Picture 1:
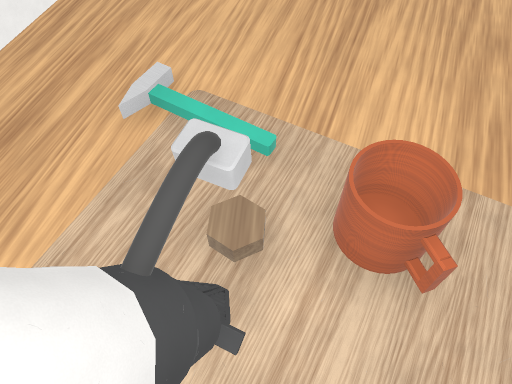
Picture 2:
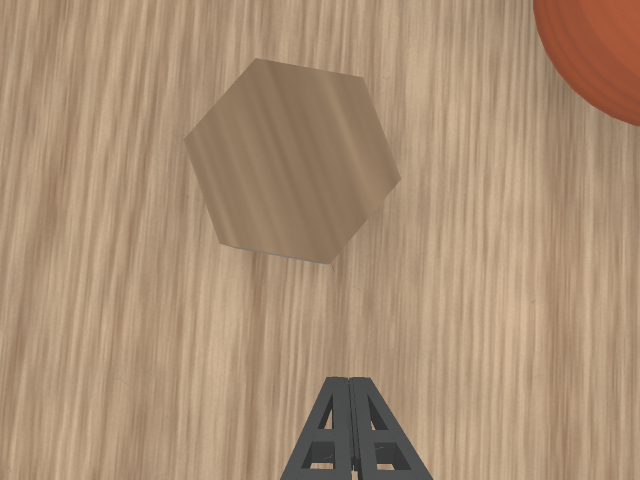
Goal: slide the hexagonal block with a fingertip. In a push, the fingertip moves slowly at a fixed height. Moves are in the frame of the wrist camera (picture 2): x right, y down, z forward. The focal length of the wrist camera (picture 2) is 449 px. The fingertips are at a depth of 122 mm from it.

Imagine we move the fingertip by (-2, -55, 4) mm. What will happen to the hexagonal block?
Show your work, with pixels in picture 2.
The push goes from (347, 383) to (338, 182).
In picture 2, it goes mostly up.
The center of mass is at (294, 169).
The push's line passes right of the center of mass.
Pushing up, right of the center of mass, turns it counterclockwise.
Answer: It slides, and turns counterclockwise by about 15° (seen from above).

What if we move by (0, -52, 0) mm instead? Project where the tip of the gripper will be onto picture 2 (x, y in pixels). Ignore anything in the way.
(347, 190)

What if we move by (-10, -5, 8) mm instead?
(311, 355)

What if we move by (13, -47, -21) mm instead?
(410, 202)
